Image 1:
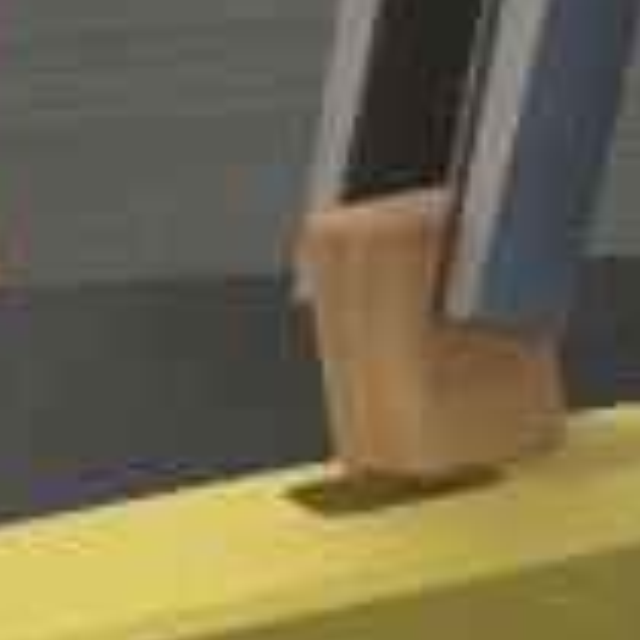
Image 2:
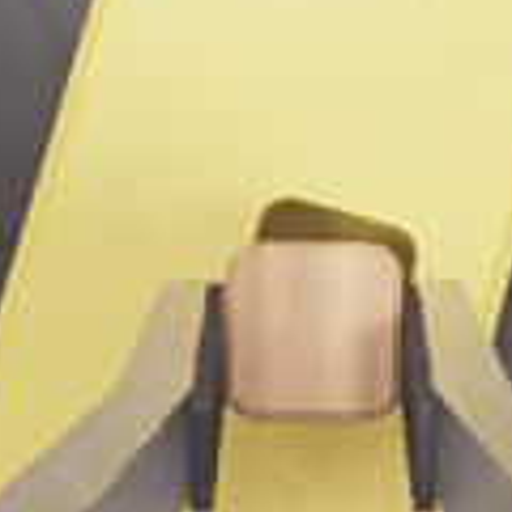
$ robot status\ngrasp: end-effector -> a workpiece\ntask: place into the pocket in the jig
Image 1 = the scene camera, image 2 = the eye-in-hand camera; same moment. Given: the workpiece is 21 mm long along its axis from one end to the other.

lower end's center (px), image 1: (452, 456)
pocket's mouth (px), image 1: (393, 486)
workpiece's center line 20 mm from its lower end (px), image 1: (418, 216)
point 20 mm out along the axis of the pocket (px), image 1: (357, 245)
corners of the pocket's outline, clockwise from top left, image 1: (274, 490), (455, 453), (516, 482), (326, 520)
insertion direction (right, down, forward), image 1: [0.13, 0.97, 0.22]
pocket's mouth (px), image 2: (324, 289)
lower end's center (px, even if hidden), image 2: (312, 343)
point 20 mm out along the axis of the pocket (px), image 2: (325, 271)
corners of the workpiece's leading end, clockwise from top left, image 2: (241, 273), (384, 273), (384, 415), (241, 415)
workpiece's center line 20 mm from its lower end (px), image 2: (312, 331)
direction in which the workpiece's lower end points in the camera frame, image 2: [0.00, 0.13, 0.99]
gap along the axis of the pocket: 1.4 mm
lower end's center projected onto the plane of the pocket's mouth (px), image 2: (312, 344)
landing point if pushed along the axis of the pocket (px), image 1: (454, 472)
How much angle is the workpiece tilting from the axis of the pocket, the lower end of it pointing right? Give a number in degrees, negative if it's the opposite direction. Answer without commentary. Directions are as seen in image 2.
0.0
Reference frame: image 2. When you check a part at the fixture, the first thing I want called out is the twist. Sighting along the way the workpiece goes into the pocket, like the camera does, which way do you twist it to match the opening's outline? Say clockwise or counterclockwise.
clockwise
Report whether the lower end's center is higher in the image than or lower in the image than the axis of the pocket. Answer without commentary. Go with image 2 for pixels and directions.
lower
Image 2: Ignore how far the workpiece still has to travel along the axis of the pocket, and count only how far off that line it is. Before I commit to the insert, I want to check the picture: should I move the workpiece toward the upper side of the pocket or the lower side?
Move it toward the upper side in the picture.
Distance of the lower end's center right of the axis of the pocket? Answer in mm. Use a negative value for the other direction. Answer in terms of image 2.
-1.1
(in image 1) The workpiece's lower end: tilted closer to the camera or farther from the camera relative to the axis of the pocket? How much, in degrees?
0.0 deg
